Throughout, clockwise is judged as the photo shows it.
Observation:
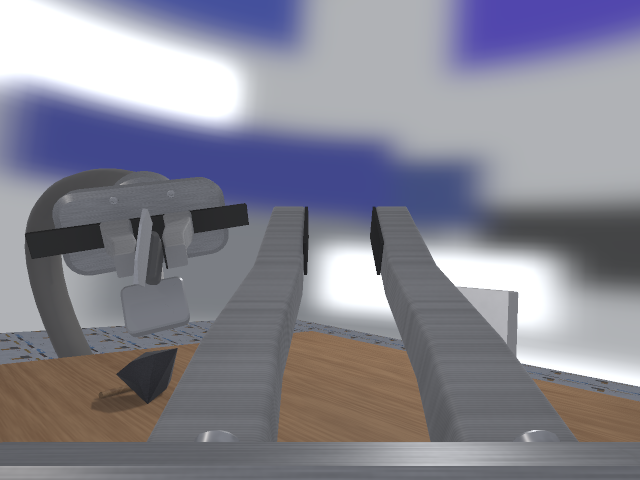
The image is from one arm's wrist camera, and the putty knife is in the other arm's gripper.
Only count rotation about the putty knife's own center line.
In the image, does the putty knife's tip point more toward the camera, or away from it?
Toward
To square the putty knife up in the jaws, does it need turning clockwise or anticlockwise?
Anticlockwise
